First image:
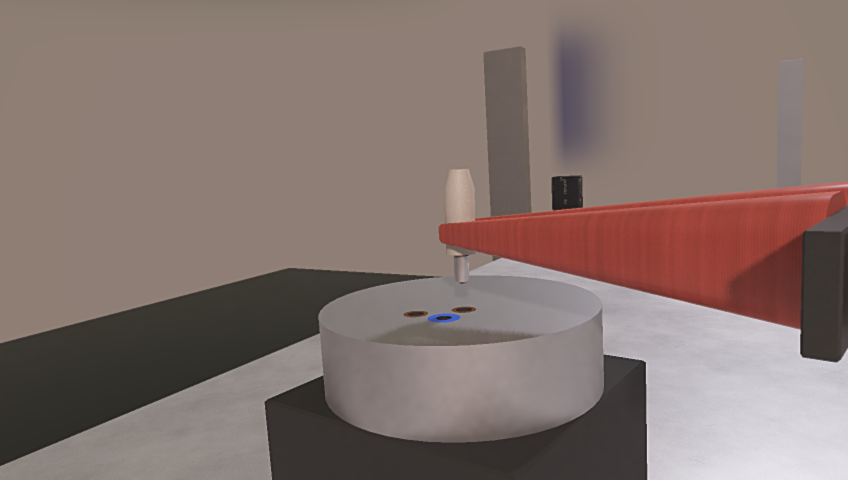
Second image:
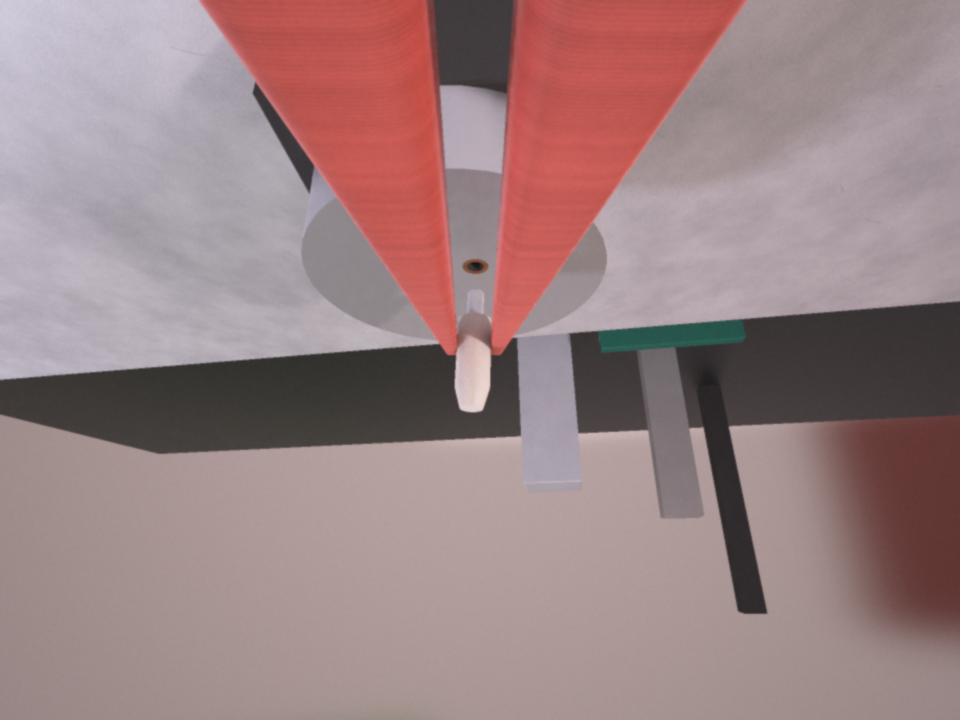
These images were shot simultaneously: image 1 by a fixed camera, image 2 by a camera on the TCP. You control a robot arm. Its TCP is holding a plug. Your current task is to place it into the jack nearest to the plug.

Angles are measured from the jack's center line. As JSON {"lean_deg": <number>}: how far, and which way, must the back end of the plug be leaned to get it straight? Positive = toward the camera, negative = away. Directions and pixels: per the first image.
{"lean_deg": 2}
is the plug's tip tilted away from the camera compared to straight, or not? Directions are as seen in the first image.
no
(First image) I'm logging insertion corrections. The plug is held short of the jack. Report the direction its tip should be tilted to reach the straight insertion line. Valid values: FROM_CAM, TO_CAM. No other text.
FROM_CAM
